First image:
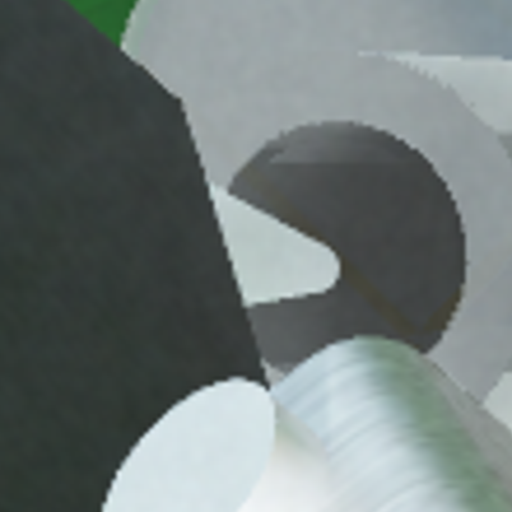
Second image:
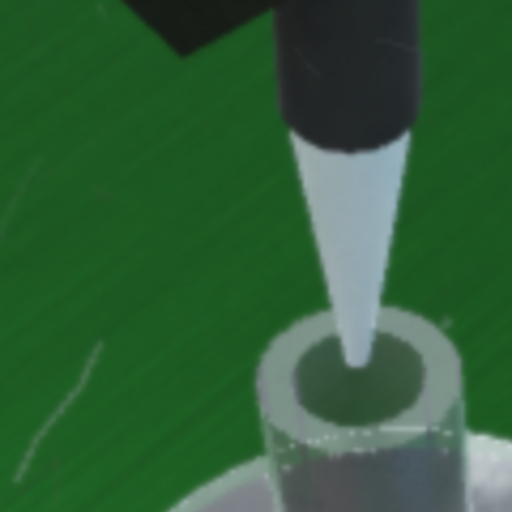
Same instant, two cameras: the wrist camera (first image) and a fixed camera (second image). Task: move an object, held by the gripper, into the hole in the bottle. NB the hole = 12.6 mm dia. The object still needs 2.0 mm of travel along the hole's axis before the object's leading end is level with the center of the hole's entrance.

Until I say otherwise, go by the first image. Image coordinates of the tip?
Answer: (317, 268)
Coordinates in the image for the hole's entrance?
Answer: (337, 255)
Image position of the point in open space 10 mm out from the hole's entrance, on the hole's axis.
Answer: (254, 259)
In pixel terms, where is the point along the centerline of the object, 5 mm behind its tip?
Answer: (273, 261)
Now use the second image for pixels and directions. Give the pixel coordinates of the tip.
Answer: (357, 358)
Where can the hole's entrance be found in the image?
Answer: (359, 377)
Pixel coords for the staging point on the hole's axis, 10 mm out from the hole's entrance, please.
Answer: (350, 302)
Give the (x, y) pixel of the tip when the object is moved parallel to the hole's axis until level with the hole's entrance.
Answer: (358, 372)
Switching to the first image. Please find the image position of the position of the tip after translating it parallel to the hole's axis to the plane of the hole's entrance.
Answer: (332, 267)
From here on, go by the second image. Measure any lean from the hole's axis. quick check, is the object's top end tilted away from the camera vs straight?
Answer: no
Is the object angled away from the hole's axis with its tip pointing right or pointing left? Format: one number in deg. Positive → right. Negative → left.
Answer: -3
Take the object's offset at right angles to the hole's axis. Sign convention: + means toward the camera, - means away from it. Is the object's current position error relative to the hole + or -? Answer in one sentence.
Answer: The error is -.
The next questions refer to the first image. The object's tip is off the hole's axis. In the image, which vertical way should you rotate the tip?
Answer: Up
